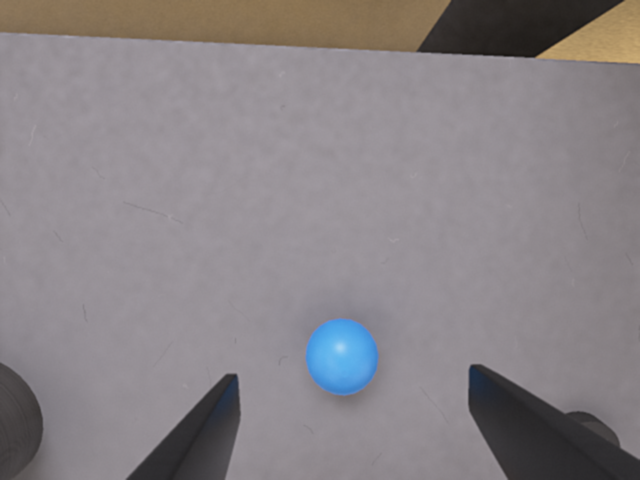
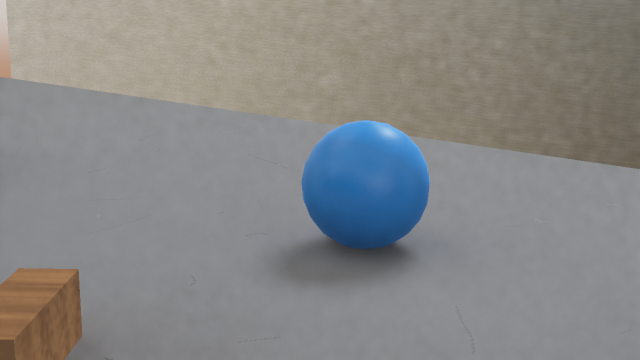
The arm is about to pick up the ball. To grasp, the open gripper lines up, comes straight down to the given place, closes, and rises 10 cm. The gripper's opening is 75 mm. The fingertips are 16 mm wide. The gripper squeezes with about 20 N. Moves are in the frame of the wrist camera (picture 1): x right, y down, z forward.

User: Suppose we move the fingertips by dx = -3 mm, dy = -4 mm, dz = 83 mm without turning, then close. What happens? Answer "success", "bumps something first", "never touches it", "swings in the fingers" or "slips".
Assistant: slips

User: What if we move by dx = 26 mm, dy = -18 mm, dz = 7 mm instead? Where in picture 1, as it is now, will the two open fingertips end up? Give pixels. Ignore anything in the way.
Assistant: (318, 334) and (534, 326)

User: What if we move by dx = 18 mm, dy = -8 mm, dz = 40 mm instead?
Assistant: (300, 337) and (469, 331)
